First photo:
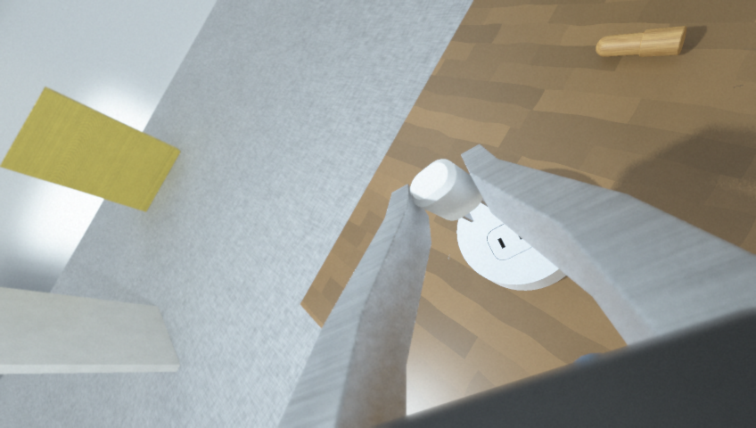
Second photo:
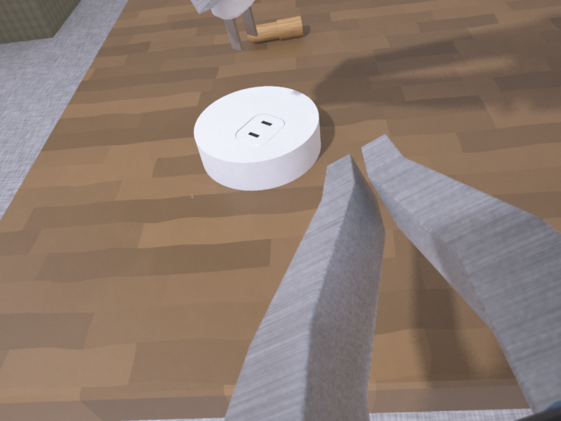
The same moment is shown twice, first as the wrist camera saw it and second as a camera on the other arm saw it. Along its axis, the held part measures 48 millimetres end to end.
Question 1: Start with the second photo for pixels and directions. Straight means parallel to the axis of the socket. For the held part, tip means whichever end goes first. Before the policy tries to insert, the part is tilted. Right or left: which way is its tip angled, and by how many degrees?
Right, 4.7 degrees

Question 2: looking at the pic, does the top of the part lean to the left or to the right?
left

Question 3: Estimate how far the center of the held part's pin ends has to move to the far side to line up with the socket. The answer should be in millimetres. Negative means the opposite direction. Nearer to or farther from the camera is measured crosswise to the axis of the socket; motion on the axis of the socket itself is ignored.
+0.7

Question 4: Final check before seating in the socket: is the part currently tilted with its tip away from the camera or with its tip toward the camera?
It is tilted with its tip 5.6° away from the camera.

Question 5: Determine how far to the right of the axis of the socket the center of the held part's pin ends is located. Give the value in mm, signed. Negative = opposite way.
+0.7
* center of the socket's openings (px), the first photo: (510, 238)
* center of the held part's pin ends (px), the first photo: (480, 210)
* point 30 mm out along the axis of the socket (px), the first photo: (495, 224)
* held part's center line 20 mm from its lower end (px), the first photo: (461, 200)
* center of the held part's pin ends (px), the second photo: (245, 42)
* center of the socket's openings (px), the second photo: (260, 129)
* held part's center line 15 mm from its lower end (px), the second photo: (237, 15)
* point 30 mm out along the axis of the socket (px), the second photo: (252, 85)
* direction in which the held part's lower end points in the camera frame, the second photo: [0.19, 0.59, 0.79]
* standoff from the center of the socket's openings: 55.4 mm
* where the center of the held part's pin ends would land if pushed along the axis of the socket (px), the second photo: (261, 129)
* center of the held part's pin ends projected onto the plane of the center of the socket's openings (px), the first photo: (511, 239)

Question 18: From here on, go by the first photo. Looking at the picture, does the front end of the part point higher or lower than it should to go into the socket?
higher

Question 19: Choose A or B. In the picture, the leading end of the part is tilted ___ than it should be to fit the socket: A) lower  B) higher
B
